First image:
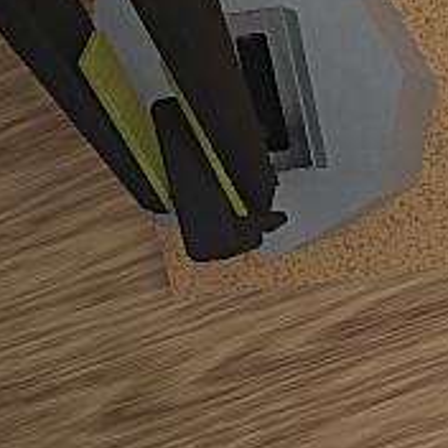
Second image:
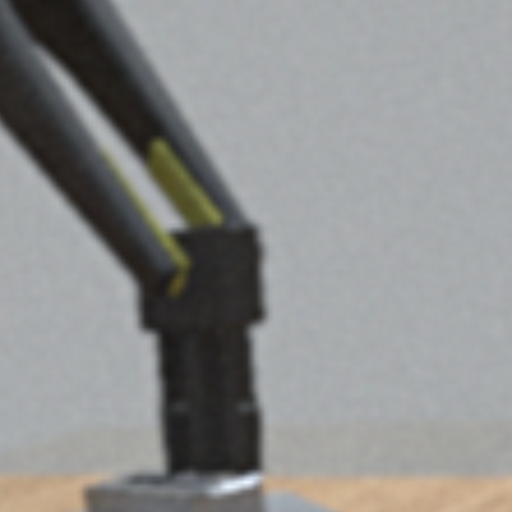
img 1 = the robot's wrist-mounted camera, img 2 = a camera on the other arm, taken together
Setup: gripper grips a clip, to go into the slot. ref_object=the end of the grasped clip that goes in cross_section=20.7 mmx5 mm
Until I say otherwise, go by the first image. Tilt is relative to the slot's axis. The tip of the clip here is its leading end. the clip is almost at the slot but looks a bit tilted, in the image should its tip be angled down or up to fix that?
its tip should be angled up.
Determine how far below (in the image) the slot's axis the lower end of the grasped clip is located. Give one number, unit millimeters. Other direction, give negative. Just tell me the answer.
15.4
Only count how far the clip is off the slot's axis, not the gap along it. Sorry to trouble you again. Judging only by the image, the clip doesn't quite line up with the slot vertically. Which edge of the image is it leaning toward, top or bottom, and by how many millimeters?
Bottom, 15.4 mm
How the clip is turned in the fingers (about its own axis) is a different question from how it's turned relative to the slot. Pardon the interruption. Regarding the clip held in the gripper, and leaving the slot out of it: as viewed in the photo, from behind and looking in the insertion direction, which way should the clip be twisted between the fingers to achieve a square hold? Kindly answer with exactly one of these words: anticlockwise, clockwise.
clockwise
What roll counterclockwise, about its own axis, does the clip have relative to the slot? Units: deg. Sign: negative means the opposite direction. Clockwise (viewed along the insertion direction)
0
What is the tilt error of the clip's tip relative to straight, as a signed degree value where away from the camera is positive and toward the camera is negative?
+5°
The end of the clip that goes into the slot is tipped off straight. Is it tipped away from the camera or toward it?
away
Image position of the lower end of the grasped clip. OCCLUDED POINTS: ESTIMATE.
x=265, y=176
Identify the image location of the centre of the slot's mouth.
x=263, y=94
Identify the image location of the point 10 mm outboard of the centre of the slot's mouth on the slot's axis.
x=242, y=91
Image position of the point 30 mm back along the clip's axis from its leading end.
x=212, y=179
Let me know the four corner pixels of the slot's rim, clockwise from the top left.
x=233, y=36, x=265, y=31, x=291, y=150, x=260, y=154
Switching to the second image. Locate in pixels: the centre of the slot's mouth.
x=168, y=481
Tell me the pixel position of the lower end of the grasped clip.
x=214, y=476
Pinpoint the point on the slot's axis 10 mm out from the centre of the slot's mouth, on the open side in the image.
x=160, y=422
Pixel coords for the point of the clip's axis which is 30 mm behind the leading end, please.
x=197, y=285
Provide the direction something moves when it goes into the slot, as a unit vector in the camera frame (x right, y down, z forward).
[0.14, 0.99, 0.07]
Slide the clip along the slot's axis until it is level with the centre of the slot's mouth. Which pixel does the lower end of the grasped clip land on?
x=216, y=490
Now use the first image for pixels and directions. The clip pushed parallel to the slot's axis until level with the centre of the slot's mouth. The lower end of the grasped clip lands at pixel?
x=269, y=175
